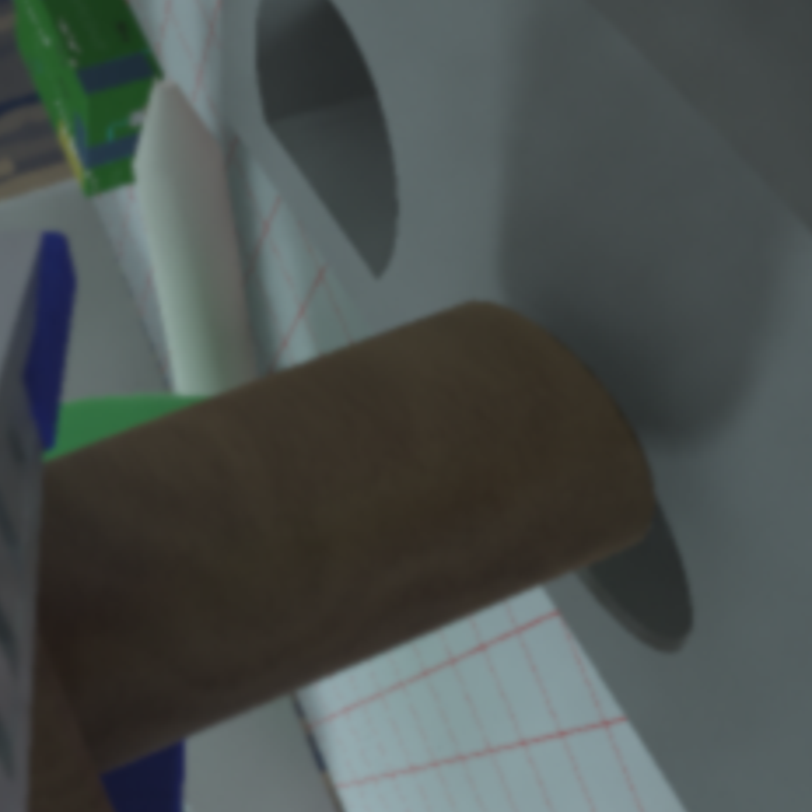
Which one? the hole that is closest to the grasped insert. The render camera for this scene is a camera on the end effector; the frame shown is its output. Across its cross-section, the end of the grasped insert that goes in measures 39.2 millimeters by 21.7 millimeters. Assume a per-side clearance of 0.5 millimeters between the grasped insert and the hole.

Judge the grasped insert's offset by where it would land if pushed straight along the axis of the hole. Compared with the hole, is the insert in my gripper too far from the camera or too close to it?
It's too close to the camera.
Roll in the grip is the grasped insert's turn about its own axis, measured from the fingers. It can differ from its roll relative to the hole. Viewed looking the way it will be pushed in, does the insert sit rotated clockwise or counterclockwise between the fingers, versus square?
counterclockwise
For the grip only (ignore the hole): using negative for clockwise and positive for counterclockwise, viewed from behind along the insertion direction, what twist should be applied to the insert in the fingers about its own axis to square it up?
-30°
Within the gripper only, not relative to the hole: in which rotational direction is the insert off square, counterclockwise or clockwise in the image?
Counterclockwise
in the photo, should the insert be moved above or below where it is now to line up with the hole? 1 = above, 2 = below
2
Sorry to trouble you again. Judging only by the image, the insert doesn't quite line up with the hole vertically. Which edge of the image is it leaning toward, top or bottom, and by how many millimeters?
Top, 6.7 mm
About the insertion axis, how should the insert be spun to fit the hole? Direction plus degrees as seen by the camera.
CW 30°
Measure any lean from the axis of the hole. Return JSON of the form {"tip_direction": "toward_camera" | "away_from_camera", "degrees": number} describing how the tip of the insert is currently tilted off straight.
{"tip_direction": "toward_camera", "degrees": 4}
